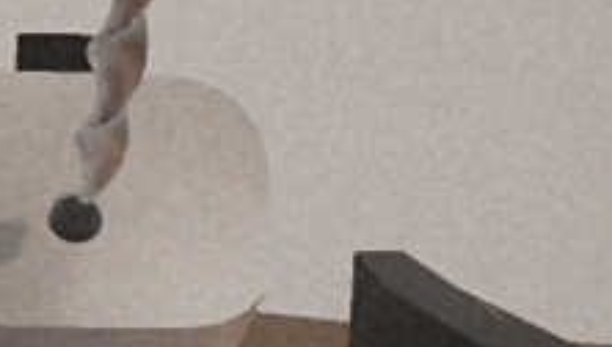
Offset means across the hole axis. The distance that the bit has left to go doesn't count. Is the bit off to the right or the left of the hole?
It's off to the right.
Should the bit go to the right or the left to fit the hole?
It should go to the left.
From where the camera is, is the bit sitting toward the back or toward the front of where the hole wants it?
front
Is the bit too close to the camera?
Yes.
